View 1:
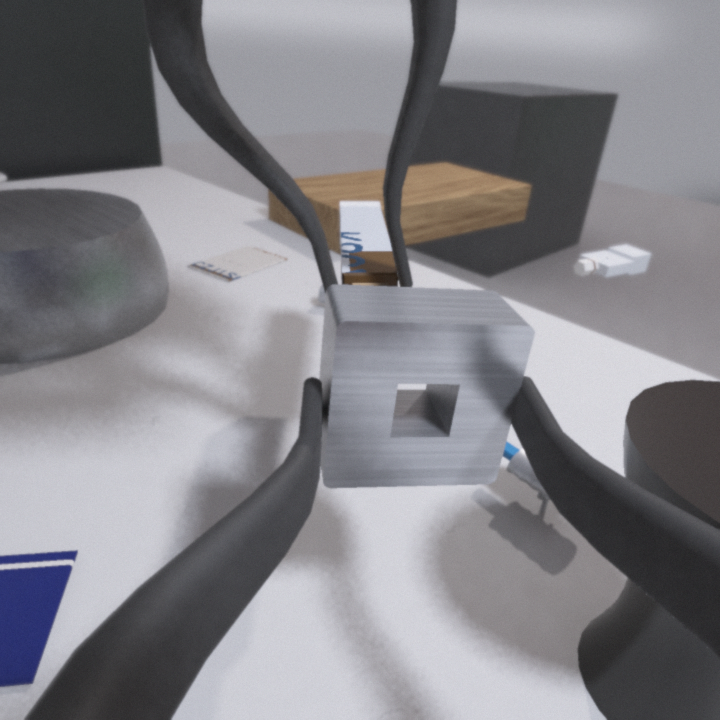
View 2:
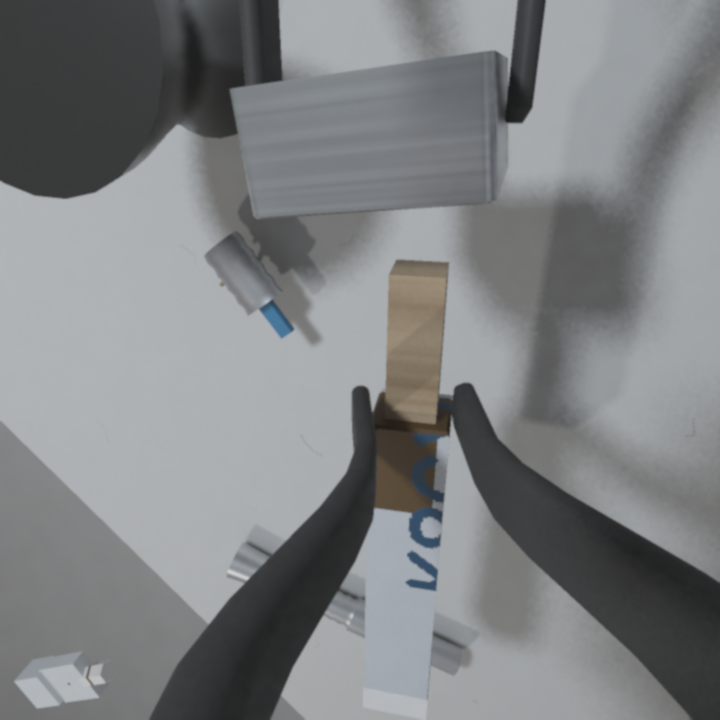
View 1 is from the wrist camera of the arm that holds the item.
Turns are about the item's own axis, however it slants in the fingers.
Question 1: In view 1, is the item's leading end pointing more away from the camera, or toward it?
Away
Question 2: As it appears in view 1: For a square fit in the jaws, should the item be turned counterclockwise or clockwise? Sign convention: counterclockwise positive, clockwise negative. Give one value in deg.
5
